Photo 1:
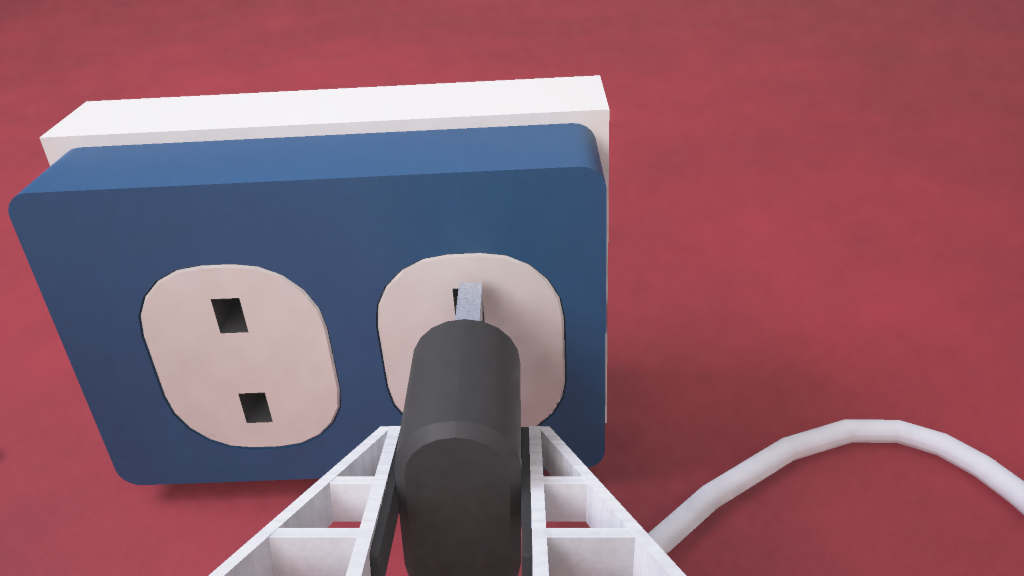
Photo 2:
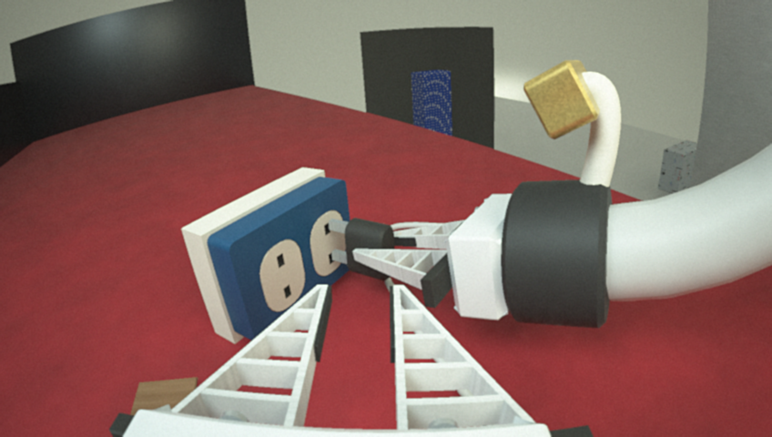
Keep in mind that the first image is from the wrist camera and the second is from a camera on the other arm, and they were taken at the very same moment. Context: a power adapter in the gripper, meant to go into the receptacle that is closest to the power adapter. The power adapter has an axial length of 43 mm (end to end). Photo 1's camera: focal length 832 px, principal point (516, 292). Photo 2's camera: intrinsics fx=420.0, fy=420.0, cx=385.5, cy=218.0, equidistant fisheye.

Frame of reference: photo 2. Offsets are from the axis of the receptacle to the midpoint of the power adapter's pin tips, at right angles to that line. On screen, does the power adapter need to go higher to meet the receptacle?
No

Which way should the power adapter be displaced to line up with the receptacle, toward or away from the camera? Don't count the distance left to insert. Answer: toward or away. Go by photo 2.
away

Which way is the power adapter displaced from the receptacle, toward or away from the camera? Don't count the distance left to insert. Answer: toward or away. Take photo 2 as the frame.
toward

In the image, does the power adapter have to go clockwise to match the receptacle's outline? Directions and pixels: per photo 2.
No.

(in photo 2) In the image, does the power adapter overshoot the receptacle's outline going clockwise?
Yes.

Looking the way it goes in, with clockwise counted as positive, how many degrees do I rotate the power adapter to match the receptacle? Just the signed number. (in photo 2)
-3
